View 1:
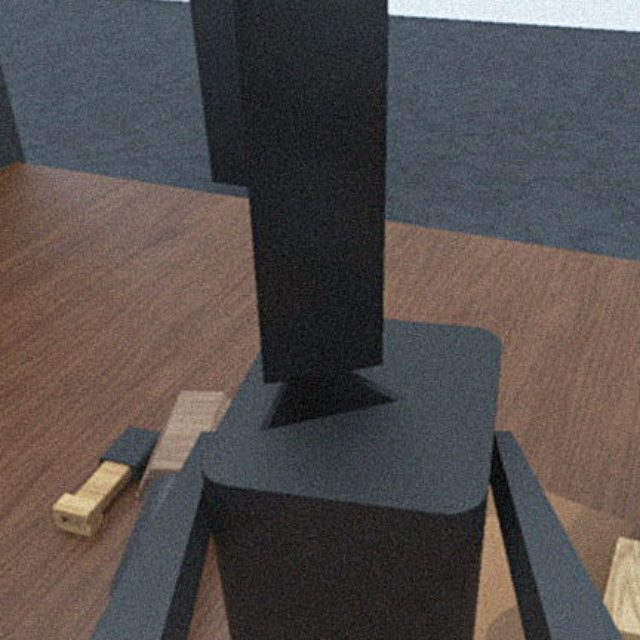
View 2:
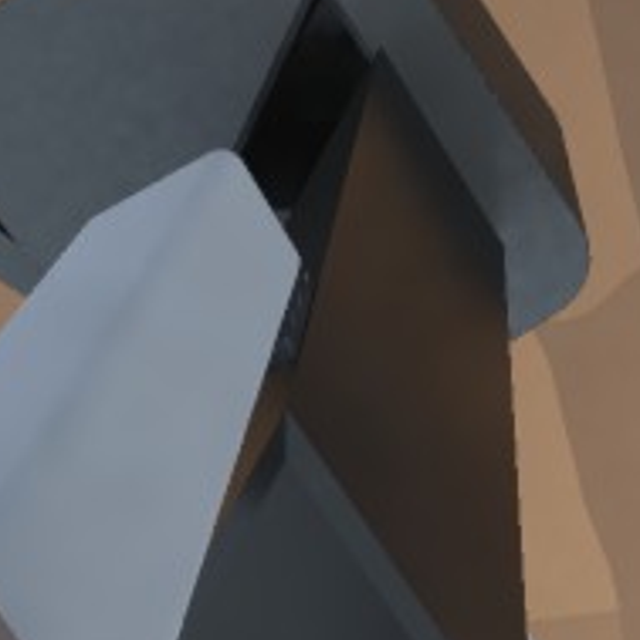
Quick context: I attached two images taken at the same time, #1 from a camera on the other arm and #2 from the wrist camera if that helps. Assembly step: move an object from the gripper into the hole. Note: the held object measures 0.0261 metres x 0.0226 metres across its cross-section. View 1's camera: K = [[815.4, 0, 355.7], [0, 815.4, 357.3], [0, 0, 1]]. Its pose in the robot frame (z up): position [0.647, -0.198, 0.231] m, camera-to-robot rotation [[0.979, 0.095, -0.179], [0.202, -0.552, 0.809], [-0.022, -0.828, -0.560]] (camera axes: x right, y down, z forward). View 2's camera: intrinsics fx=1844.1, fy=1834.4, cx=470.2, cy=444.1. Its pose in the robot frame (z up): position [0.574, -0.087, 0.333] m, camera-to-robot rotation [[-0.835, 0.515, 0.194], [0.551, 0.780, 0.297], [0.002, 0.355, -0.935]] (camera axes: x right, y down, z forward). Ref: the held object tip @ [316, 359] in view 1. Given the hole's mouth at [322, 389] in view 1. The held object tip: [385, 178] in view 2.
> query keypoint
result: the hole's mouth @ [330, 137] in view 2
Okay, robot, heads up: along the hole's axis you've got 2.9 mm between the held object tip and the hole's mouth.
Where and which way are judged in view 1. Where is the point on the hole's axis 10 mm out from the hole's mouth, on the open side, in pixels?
[320, 351]
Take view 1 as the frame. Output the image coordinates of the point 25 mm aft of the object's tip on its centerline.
[312, 257]
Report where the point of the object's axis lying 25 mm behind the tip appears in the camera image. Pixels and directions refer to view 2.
[374, 240]
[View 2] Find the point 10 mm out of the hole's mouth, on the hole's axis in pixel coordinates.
[323, 155]
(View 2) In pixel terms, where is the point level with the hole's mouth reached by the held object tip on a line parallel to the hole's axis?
[386, 173]
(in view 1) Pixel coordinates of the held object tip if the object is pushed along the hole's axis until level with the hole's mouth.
[316, 370]
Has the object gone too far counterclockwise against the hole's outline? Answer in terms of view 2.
No
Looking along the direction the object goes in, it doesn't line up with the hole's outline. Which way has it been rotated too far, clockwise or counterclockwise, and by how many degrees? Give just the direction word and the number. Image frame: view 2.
clockwise 2
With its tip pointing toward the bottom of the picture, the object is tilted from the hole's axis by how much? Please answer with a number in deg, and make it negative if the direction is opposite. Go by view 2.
-1
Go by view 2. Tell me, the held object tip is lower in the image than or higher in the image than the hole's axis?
Lower
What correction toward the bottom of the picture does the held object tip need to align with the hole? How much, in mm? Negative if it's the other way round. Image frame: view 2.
-4
